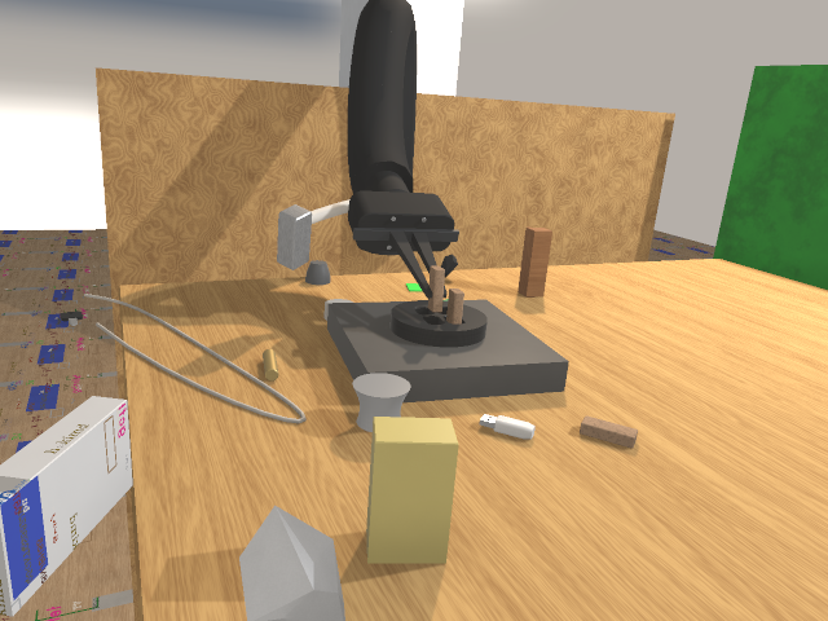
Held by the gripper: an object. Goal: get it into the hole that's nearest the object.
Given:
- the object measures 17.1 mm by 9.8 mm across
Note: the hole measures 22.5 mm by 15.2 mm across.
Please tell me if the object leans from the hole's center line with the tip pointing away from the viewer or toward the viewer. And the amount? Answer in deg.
3 degrees toward
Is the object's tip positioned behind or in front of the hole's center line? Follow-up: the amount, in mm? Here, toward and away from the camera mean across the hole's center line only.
Hard to tell from this view: probably between 7.0 mm in front and 9.0 mm behind. A closer look or another angle would help.
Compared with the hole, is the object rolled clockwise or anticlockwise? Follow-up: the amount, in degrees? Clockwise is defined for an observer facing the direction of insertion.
Hard to tell from this view: probably between 14 degrees clockwise and 20 degrees anticlockwise. I'd look again from closer, or from another side.
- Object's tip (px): (434, 310)
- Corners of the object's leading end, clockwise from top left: (427, 307), (436, 307), (442, 312), (433, 312)
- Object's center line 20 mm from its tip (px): (436, 289)
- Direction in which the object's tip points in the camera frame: [-0.04, 0.97, 0.26]
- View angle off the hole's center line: 71 degrees
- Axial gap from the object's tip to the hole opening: 8.1 mm
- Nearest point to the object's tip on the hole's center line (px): (434, 312)
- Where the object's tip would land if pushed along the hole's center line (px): (434, 318)
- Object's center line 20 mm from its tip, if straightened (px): (436, 289)
